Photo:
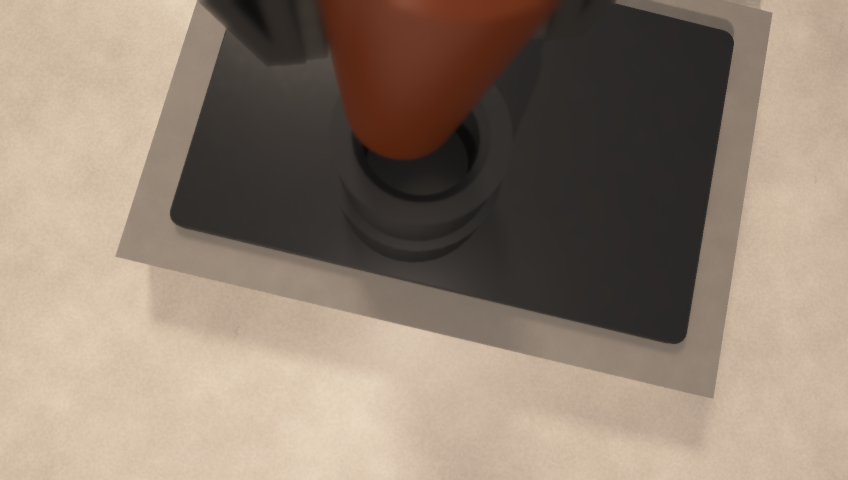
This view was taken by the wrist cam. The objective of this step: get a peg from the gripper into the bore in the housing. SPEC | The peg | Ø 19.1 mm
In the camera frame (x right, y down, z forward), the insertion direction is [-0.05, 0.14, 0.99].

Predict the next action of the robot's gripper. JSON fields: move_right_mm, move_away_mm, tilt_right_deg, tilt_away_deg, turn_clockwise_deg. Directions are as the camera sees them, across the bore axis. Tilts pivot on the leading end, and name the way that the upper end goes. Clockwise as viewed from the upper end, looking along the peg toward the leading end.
{"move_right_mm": 3.7, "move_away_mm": -3.3, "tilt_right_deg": -3, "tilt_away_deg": 9, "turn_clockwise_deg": 0}
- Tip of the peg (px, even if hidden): (402, 102)
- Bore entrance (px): (421, 134)
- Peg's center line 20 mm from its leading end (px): (410, 69)
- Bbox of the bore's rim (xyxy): [361, 77, 481, 192]
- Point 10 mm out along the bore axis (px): (424, 113)
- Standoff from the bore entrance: 5 mm
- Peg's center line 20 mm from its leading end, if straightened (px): (404, 44)
